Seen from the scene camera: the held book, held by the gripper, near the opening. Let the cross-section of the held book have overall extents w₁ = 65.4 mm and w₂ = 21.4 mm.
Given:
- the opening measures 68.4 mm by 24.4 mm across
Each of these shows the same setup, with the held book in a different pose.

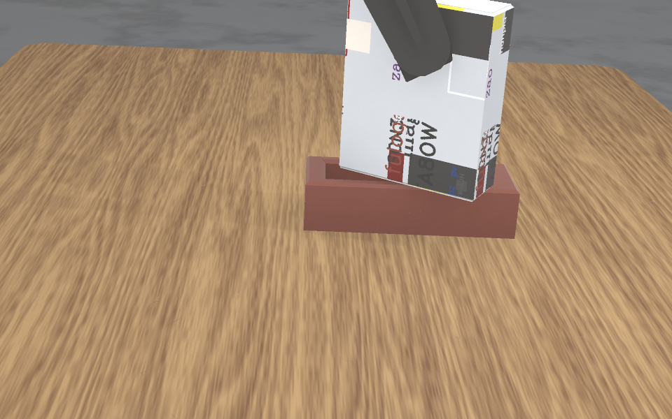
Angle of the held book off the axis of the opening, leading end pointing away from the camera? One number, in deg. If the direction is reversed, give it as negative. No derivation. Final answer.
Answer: 3
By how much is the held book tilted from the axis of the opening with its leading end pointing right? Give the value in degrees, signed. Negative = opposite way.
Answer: 0
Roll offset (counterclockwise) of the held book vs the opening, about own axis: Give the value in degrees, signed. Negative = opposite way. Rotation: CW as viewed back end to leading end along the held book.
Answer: -31
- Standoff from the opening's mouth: 2 mm

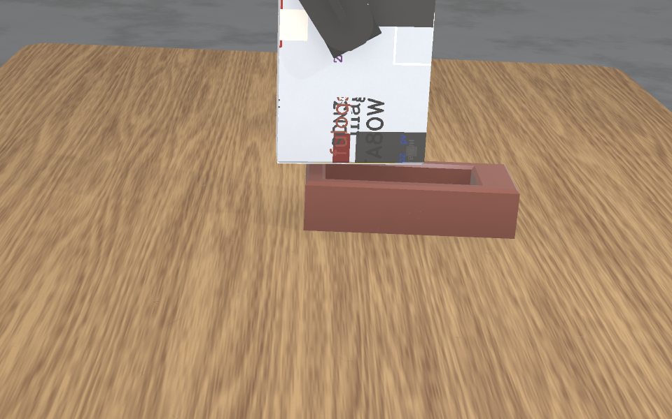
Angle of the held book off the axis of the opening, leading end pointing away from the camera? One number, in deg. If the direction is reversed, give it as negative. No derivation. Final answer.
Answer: -1
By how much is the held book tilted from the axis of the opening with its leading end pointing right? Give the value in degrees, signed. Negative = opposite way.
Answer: 1
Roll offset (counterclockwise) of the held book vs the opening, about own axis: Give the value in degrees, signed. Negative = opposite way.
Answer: 4
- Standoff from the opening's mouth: 6 mm

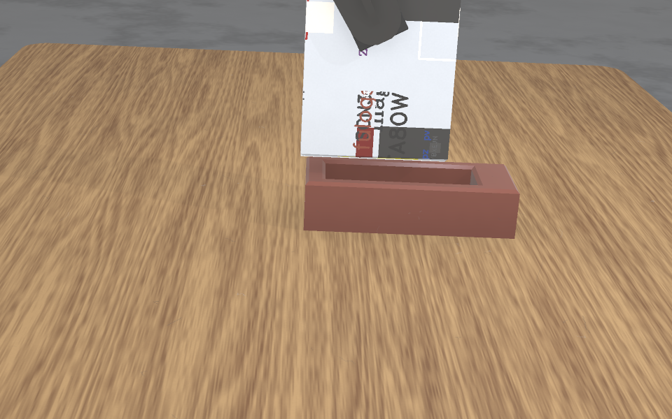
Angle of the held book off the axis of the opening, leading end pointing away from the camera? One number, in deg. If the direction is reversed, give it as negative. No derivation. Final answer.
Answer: -3
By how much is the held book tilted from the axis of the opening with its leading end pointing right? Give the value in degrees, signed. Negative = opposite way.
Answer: 0
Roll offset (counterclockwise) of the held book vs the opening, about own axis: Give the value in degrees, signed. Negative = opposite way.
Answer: 1
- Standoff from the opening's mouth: 8 mm

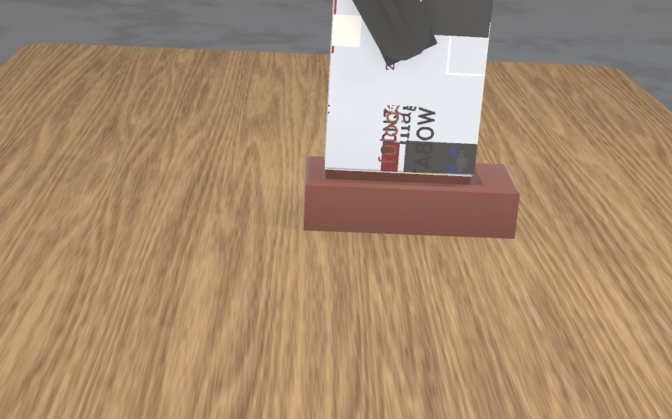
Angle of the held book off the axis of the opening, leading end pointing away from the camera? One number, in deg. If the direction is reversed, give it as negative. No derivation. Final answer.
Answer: 0
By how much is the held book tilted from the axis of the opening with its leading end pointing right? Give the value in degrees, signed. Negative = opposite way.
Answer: 0
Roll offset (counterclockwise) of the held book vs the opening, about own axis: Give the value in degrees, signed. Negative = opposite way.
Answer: 0
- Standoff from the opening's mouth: 5 mm
